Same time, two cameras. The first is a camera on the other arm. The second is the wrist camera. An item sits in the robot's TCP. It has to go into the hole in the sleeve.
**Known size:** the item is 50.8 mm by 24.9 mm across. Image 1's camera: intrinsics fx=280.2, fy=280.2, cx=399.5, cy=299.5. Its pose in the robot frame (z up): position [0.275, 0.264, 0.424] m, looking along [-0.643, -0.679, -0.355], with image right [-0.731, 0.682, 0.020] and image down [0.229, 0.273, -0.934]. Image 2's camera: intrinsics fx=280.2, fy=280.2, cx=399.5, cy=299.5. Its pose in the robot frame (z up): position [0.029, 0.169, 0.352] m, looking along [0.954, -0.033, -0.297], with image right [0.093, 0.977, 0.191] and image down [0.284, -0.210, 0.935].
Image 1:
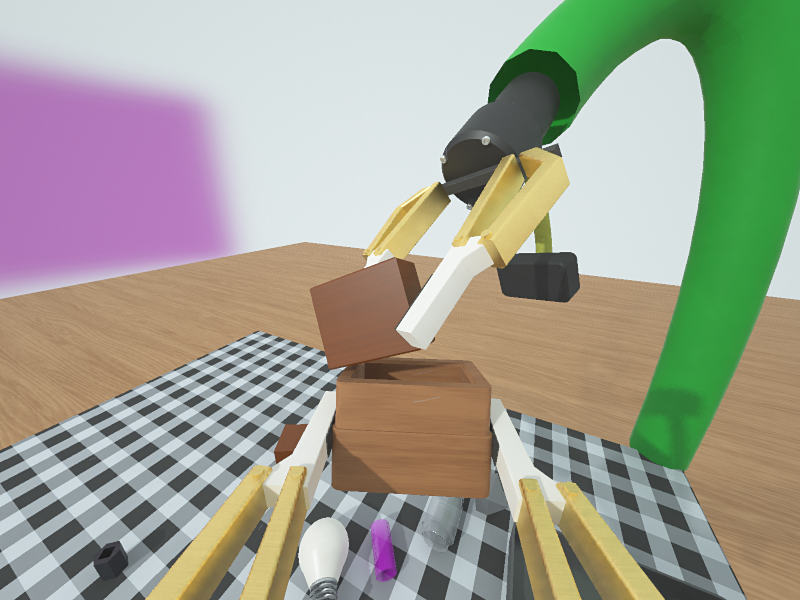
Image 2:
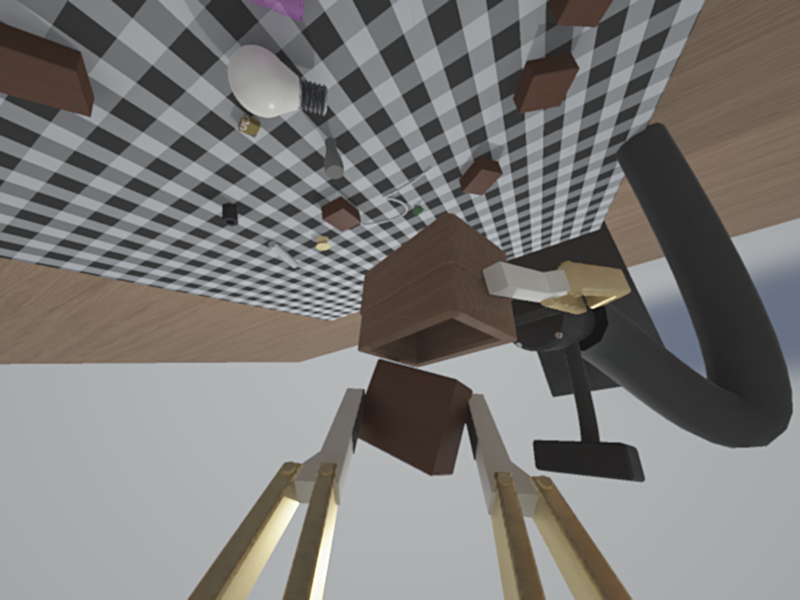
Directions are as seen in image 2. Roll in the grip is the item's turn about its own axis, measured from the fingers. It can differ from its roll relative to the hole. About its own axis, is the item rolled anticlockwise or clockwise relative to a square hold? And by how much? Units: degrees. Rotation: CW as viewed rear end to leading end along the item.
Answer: Anticlockwise, 30°

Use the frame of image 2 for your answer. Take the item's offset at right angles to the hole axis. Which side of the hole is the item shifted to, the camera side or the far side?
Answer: The far side, 18.4 mm.

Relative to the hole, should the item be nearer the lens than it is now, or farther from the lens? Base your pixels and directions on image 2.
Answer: Nearer

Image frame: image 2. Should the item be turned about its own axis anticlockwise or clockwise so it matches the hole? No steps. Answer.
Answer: Anticlockwise

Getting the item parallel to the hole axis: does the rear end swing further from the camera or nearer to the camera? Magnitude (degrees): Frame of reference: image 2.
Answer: Nearer, 8°

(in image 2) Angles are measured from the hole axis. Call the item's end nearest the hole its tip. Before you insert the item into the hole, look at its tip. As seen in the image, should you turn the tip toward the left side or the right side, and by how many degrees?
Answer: The left side, 17 degrees

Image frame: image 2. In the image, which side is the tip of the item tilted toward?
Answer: Right
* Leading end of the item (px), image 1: [383, 355]
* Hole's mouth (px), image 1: [412, 369]
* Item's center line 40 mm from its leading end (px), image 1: [363, 281]
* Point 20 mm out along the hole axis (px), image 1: [414, 333]
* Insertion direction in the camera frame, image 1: [-0.03, 1.00, 0.05]
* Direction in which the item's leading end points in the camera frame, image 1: [0.26, 0.96, -0.08]
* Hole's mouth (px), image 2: [430, 345]
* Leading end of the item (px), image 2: [424, 373]
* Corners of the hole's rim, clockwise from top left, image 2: [373, 350], [451, 320], [496, 340], [416, 363]
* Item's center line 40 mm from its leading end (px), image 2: [401, 447]
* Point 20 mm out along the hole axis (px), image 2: [430, 384]
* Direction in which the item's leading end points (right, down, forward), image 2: [0.32, -0.89, 0.32]
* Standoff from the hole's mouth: 9.8 mm
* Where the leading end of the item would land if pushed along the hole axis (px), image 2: [424, 356]
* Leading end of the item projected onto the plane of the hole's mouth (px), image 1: [382, 374]
